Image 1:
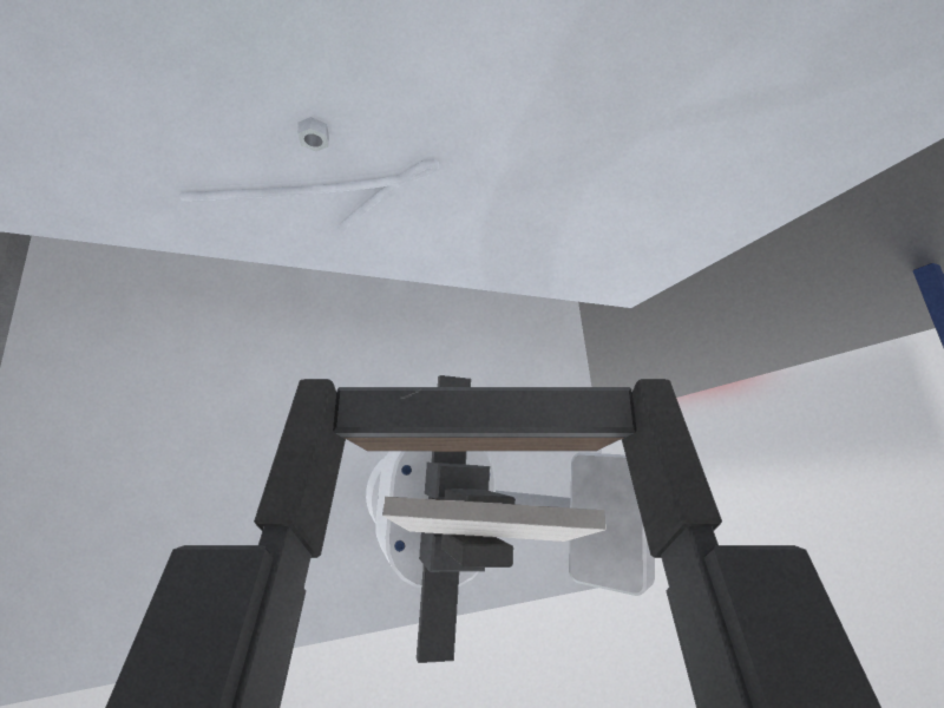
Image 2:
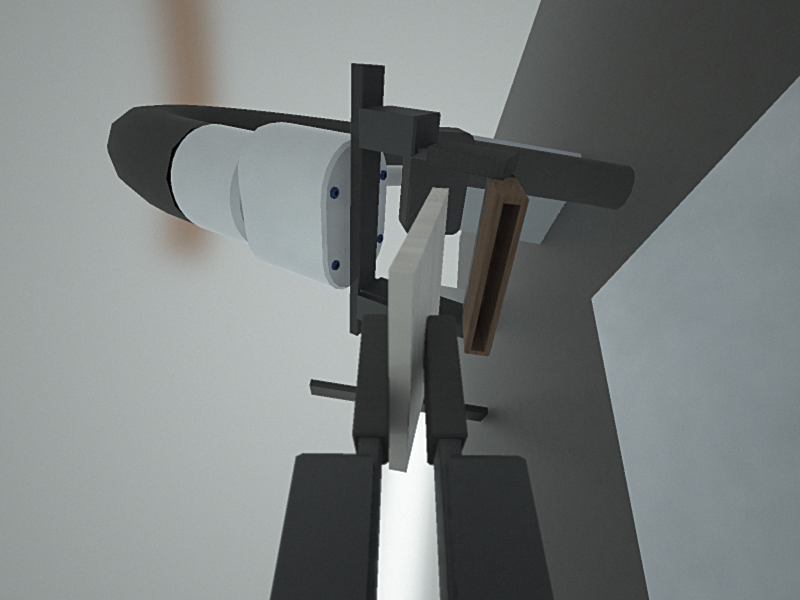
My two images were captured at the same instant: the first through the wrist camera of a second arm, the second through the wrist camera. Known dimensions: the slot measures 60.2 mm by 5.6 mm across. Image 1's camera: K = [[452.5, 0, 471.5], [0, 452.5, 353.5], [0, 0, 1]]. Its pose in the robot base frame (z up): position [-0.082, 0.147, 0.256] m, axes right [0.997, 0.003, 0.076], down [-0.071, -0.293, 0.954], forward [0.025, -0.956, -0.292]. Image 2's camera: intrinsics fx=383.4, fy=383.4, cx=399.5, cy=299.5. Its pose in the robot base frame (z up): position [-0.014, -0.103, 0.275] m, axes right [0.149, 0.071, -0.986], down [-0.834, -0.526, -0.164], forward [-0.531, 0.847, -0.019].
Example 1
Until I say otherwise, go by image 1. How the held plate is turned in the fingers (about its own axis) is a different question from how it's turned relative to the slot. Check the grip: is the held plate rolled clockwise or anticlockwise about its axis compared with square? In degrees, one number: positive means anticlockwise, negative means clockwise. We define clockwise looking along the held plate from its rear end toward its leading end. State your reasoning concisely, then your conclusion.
Across its leading end, its midline runs from (383, 505) to (605, 519)
Square in the fingers, that would run from (383, 505) to (605, 519)
So it's rolled about 0°
Final answer: 0
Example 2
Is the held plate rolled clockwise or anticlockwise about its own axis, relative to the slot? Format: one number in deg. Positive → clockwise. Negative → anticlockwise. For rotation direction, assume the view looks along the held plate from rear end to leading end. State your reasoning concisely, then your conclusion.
Across its leading end, its midline runs from (383, 505) to (605, 519)
Matched to the slot, that would run from (382, 512) to (604, 512)
So it's rolled about 3° anticlockwise
Final answer: -3
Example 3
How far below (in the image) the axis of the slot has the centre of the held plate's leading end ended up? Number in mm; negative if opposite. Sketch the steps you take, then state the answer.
Leading end at (493, 512), slot at (481, 433)
Gap along the axis ≈ 0.6 mm
Pushed straight in, it lands at (493, 512)
Its miss has a component of 79.6 px toward the bottom of the picture
Scale that way ≈ 3.75 px/mm
Offset = 79.6 / 3.75 = 21.2 mm
Final answer: 21.2
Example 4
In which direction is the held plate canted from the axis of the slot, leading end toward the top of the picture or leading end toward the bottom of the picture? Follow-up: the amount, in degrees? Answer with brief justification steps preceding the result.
Leading end at (493, 512)
50 mm back along its center line: (487, 527)
If it were straight, that would be at (487, 512)
The difference has a component of 15.4 px toward the bottom of the picture
At about 2.87 px/mm, that's 15.4 / 2.87 = 5.4 mm
Its rear end leans asin(5.4 / 50) = 6° that way, so its leading end points toward the top of the picture
Final answer: up, 6 degrees
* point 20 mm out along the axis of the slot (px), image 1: (480, 443)
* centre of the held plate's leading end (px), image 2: (434, 272)
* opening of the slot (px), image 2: (492, 286)
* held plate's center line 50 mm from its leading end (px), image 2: (407, 362)
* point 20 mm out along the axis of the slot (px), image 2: (499, 317)
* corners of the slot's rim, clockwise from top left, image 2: (503, 203), (520, 204), (484, 352), (470, 350)
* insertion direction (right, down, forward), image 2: [0.11, -0.52, 0.85]
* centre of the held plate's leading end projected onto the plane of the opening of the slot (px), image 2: (434, 271)
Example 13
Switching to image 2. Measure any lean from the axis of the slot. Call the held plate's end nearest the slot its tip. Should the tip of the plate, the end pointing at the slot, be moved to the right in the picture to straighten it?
No
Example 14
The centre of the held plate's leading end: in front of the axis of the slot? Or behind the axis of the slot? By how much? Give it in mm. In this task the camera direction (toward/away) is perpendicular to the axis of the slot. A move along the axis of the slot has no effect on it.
in front, 7.8 mm
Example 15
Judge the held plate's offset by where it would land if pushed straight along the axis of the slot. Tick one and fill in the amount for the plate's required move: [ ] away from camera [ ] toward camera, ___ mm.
Away from camera, 7.8 mm
